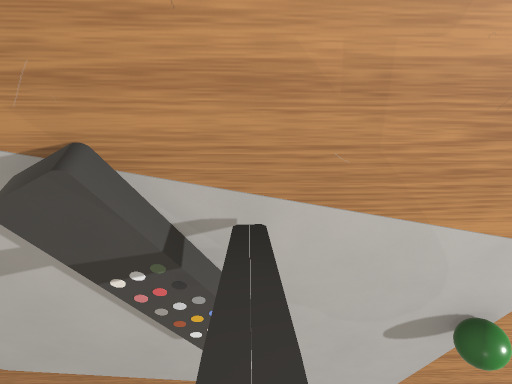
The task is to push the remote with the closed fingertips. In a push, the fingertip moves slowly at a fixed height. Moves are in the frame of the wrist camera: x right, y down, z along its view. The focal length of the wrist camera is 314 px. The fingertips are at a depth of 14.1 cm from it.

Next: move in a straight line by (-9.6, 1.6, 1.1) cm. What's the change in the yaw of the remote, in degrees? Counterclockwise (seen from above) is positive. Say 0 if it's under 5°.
39
